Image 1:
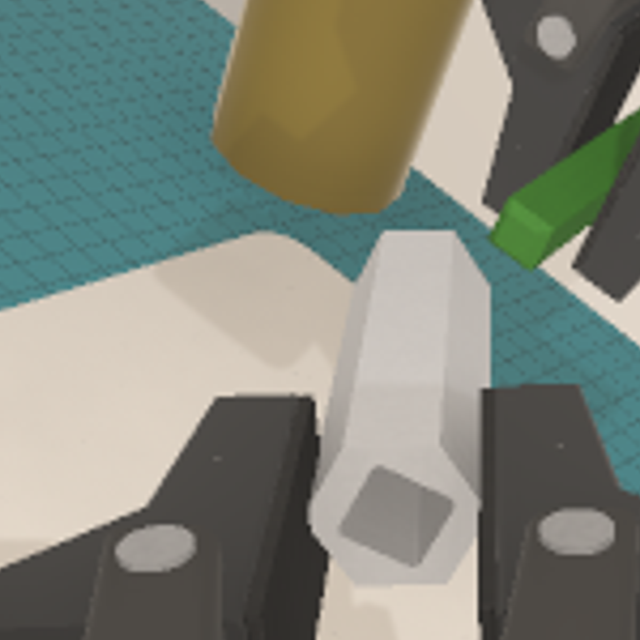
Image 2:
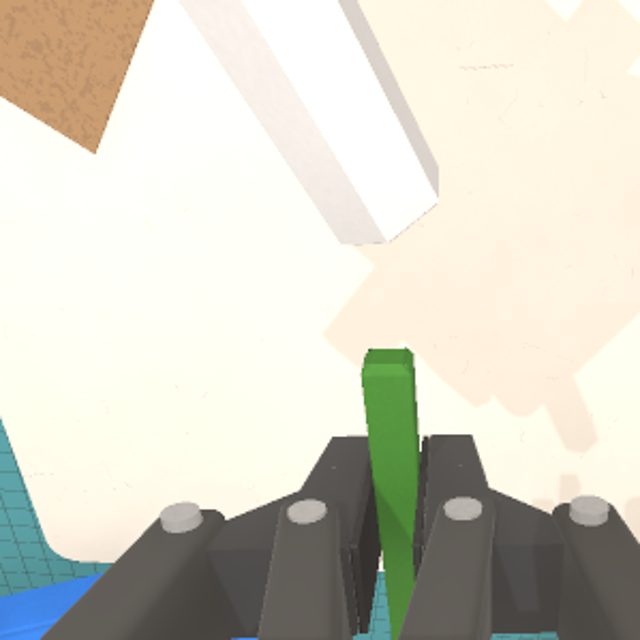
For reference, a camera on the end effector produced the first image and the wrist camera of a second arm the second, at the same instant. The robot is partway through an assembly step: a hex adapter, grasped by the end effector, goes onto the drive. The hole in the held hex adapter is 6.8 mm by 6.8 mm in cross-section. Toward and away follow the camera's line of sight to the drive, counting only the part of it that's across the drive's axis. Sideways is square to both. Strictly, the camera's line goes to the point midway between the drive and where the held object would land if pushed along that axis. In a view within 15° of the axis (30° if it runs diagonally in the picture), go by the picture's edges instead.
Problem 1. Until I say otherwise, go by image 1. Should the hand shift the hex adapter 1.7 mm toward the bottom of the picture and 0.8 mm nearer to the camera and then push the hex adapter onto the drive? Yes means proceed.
No. Tilt the hex adapter's tail end 16° toward the top of the picture and 23° further from the camera, pivoting on its leading end. Roll it 2° anticlockwise, as seen from its tail end. Then make that move, and guide it straight on.

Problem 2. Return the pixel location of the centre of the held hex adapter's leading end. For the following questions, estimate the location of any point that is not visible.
[421, 286]

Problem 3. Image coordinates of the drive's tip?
[515, 238]

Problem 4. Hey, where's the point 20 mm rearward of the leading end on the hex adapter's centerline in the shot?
[412, 368]

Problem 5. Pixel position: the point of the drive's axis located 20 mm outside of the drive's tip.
[424, 305]

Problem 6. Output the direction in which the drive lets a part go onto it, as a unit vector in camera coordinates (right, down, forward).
[0.43, -0.51, 0.74]

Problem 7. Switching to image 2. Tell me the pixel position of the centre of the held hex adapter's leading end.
[391, 208]

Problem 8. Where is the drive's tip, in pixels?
[387, 356]

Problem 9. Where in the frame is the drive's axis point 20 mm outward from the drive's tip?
[372, 185]

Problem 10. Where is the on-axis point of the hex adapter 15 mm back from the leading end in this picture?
[313, 72]

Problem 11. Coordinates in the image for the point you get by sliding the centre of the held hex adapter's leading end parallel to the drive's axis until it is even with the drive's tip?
[402, 355]

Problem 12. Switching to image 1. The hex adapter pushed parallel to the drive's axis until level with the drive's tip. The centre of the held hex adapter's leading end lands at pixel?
[502, 228]

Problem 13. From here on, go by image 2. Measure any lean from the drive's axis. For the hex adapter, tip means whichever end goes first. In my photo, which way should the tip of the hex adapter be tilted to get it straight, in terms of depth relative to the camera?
Toward the camera

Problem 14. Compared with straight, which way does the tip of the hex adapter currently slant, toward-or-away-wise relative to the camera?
Away from the camera

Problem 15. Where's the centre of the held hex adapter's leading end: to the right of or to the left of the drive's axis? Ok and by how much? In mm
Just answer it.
1.9 mm right

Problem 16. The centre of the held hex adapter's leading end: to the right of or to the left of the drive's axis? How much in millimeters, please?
1.9 mm right
